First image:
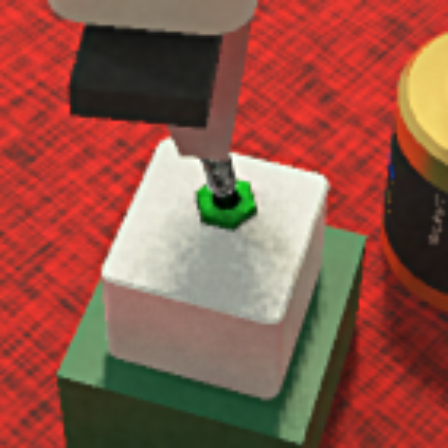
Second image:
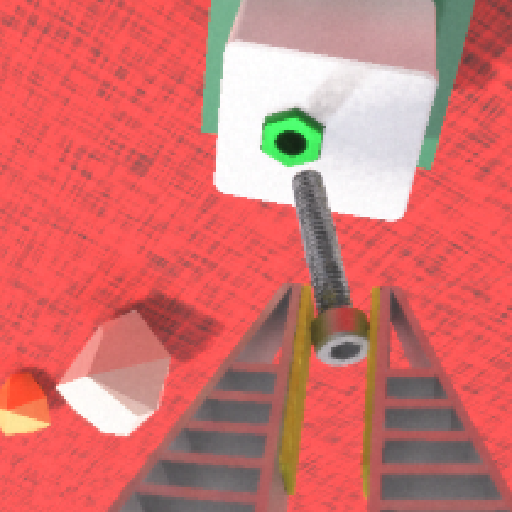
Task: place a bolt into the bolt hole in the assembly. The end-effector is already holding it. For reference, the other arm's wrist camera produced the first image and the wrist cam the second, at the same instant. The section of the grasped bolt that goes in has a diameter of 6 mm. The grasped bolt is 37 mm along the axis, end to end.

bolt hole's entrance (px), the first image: [225, 198]
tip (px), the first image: [222, 182]
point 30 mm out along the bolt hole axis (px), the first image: [226, 99]
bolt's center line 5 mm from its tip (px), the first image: [219, 171]
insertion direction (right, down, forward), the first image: [-0.02, 0.72, 0.70]
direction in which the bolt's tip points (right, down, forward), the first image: [0.10, 0.53, 0.84]
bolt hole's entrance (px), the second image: [291, 143]
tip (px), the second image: [306, 179]
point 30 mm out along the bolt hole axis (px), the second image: [269, 259]
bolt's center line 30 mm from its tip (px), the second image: [336, 314]
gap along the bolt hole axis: 9.8 mm
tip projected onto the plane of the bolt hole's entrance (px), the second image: [312, 145]
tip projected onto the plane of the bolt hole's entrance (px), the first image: [222, 213]
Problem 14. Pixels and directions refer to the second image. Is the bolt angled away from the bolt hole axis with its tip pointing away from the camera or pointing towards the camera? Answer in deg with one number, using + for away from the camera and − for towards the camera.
-2
